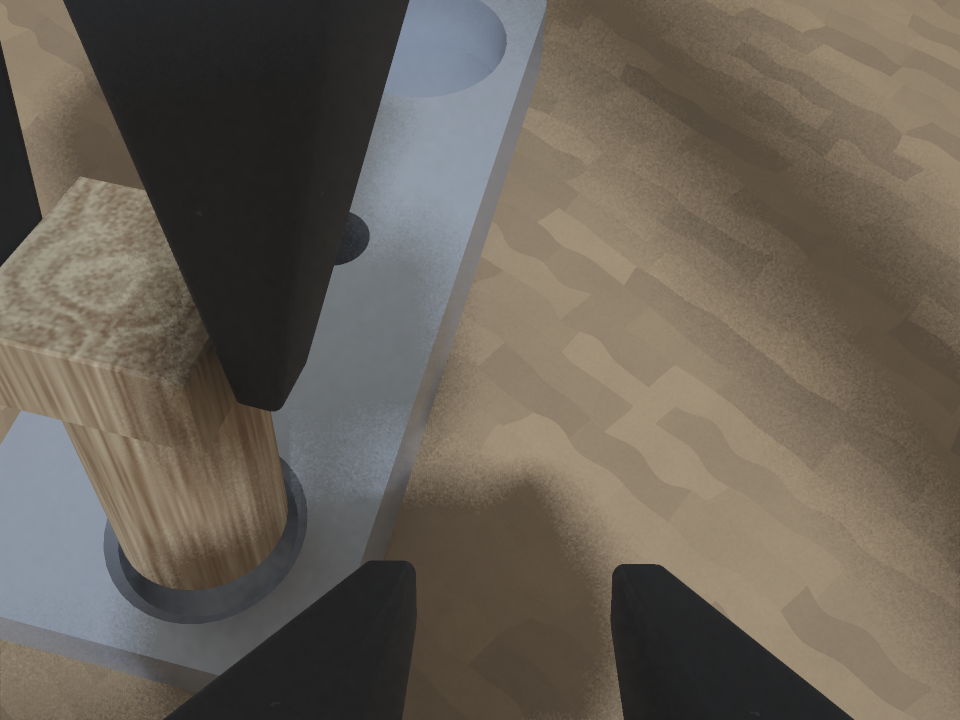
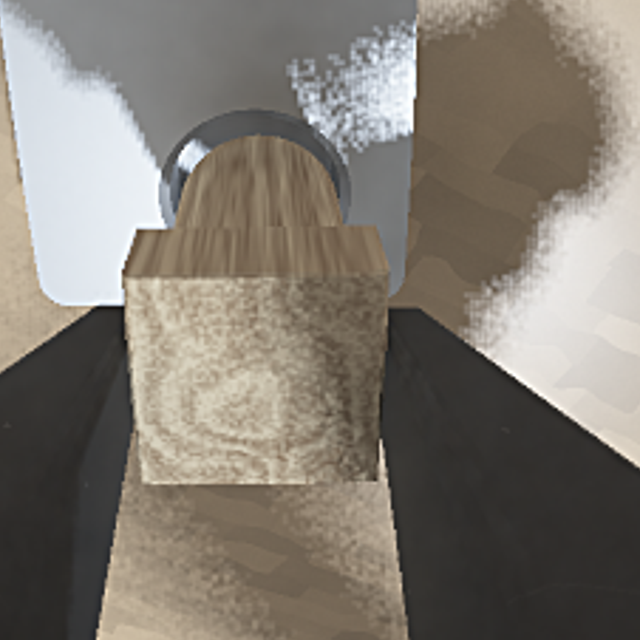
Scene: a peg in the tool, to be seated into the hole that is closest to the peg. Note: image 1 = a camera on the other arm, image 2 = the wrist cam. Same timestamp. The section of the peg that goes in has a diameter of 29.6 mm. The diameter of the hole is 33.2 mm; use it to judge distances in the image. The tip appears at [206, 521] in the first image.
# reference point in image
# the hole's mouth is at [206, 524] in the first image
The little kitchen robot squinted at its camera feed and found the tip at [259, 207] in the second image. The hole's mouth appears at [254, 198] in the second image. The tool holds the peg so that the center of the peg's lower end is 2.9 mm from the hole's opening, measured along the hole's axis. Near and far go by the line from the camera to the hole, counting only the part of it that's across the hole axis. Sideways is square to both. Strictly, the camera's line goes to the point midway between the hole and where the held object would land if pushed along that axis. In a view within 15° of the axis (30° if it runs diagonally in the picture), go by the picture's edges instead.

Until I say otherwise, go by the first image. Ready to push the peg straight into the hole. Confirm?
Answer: Not yet. Swing the peg's rear end 6° left and 5° closer to the camera, pivoting on its tip. Then slide it straight in.
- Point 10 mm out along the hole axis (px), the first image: [193, 502]
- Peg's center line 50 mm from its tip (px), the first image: [147, 337]
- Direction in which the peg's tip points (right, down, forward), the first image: [-0.06, 0.65, 0.75]
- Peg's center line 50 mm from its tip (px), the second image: [257, 336]
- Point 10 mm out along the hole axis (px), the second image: [254, 224]
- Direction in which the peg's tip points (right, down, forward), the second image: [0.04, -0.26, 0.96]
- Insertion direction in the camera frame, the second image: [0.03, -0.39, 0.92]
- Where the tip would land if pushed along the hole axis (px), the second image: [259, 199]
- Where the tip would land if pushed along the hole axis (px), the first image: [210, 527]
